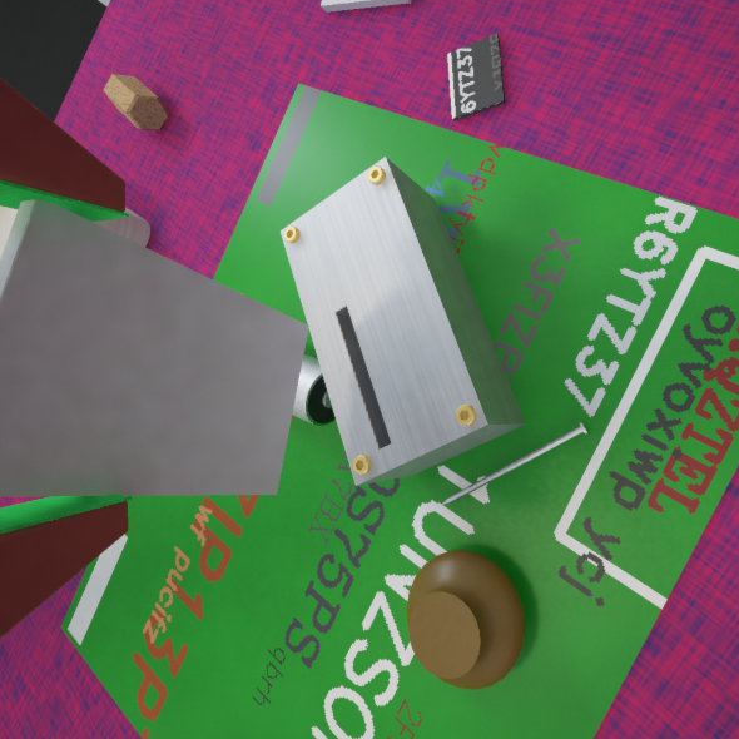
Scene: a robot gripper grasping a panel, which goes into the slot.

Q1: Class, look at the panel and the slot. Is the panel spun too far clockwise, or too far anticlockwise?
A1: clockwise
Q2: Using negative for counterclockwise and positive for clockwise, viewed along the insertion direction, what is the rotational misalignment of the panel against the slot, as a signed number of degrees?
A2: +25.8°
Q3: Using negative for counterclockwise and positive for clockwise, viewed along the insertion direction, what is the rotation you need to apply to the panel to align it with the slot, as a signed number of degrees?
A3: -25.8°
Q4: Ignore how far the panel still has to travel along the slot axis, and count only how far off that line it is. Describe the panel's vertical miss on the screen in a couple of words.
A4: Too far down
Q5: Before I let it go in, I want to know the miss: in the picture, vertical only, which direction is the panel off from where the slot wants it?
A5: Down
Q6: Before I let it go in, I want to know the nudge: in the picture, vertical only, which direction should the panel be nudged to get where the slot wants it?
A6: Up
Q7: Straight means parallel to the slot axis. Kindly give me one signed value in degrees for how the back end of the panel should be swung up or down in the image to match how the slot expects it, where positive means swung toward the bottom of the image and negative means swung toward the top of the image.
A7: +8.0°
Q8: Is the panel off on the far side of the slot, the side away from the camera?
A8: Yes
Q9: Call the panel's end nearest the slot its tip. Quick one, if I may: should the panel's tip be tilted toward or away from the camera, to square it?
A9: Toward
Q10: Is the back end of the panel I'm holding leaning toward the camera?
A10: Yes.
